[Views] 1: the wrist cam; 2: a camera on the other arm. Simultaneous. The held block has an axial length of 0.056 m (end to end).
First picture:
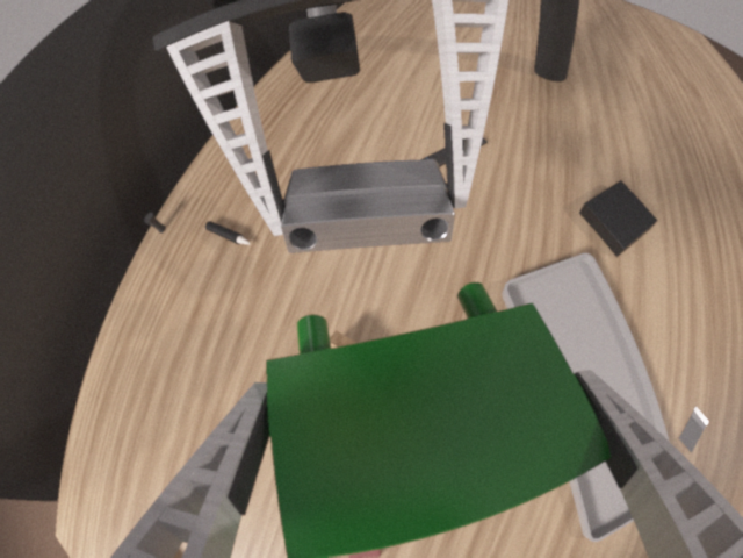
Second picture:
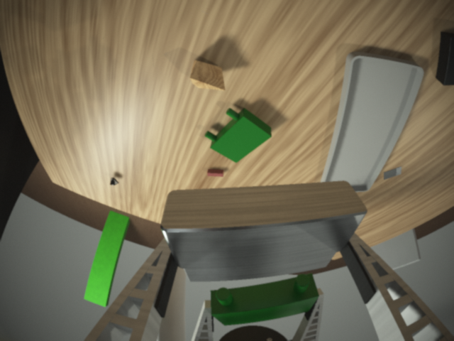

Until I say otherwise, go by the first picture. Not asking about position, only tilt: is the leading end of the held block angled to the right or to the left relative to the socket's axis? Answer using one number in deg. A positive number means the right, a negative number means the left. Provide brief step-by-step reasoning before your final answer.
Leading end at (393, 306)
50 mm back along its center line: (454, 496)
If it were straight, that would be at (416, 504)
The difference has a component of 39.1 px to the right
At about 5.04 px/mm, that's 39.1 / 5.04 = 7.8 mm
Its tail end leans asin(7.8 / 50) = 9° that way, so its leading end points to the left
Answer: -9
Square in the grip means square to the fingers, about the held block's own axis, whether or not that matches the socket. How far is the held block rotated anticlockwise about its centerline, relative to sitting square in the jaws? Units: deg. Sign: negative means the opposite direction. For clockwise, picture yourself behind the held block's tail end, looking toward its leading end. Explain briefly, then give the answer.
Across its leading end, its midline runs from (297, 325) to (482, 287)
Square in the fingers, that would run from (297, 325) to (482, 287)
So it's rolled about 0°
Answer: 0
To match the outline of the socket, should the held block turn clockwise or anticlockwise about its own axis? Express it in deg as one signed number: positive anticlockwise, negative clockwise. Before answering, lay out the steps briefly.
Across its leading end, its midline runs from (297, 325) to (482, 287)
Matched to the socket, that would run from (297, 325) to (482, 287)
So it's rolled about 0°
Answer: 0
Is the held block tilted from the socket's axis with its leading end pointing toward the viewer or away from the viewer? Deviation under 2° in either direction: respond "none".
none
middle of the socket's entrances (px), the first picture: (368, 233)
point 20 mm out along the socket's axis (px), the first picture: (371, 277)
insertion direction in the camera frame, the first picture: [-0.07, -0.75, 0.65]
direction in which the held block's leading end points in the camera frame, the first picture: [-0.22, -0.73, 0.65]
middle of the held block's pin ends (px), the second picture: (263, 288)
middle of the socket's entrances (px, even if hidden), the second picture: (259, 264)
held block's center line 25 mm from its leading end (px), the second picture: (264, 300)
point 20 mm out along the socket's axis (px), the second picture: (255, 282)
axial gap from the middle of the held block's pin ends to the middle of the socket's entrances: 30.8 mm
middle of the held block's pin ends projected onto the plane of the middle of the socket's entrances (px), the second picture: (271, 262)
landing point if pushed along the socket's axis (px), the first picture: (384, 232)
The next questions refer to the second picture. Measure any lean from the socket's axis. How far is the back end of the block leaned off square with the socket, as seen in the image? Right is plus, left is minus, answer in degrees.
8°
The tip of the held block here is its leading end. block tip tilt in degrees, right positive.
-8
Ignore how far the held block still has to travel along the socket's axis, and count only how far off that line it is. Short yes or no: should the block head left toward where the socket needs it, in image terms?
Yes
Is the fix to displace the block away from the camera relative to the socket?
No
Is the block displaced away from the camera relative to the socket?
Yes
